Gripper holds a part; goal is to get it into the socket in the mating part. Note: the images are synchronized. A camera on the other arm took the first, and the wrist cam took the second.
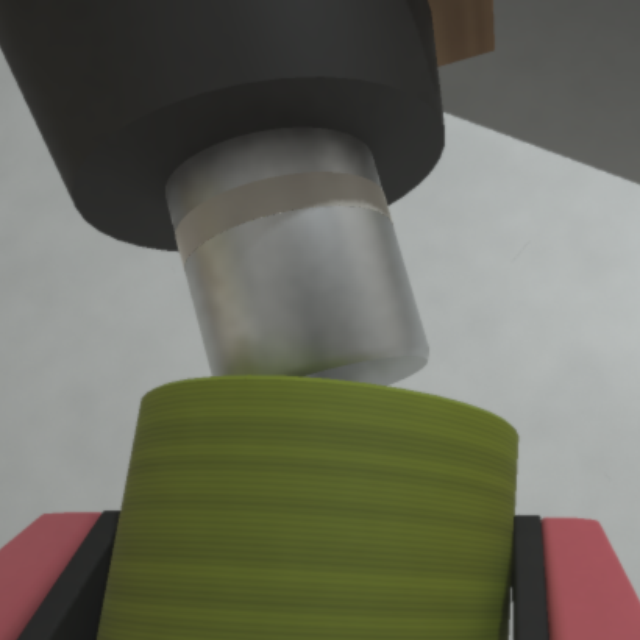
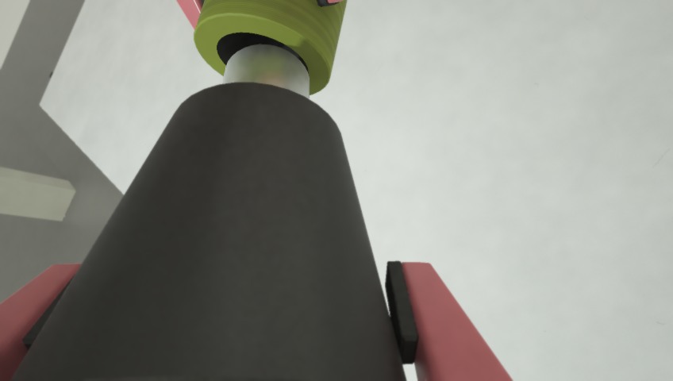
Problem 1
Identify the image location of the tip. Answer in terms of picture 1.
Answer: (331, 388)
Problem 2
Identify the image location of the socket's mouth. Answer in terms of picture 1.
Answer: (338, 423)
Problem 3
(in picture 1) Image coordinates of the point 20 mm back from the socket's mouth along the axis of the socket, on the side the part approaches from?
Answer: (361, 221)
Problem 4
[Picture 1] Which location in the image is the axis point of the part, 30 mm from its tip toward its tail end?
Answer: (250, 97)
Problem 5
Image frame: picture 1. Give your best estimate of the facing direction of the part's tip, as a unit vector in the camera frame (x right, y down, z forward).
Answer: [0.29, 0.95, -0.12]
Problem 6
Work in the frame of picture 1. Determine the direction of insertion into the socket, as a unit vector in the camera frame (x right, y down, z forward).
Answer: [-0.05, 0.96, -0.27]
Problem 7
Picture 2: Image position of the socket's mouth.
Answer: (263, 63)
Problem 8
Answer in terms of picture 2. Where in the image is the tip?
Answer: (268, 78)
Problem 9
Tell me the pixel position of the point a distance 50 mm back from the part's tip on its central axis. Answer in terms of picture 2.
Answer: (242, 283)
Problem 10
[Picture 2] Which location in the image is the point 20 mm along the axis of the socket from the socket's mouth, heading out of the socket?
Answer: (242, 140)
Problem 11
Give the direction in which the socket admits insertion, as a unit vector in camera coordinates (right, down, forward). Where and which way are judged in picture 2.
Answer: [0.19, -0.95, 0.26]
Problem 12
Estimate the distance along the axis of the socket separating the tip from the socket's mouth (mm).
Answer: 4 mm
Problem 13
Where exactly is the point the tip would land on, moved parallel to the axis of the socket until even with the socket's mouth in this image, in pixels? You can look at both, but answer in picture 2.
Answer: (271, 65)
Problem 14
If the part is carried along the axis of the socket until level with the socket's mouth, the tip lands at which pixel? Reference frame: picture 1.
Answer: (326, 425)
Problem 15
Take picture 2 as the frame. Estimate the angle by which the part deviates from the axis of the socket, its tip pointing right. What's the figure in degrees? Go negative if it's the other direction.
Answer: -5
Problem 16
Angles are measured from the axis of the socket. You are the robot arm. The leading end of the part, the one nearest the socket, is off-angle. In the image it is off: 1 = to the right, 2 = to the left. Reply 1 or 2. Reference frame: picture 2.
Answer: 2
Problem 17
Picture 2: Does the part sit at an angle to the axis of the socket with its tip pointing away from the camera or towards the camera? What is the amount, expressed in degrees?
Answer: away, 21°
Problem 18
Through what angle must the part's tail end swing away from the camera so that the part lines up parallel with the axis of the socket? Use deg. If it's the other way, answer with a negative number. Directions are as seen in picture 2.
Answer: 21
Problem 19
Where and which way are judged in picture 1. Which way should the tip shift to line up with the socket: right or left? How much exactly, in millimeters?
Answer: right, 1 mm
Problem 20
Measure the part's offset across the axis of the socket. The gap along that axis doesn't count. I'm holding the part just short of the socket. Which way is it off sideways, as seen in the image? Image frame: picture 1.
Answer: Left.
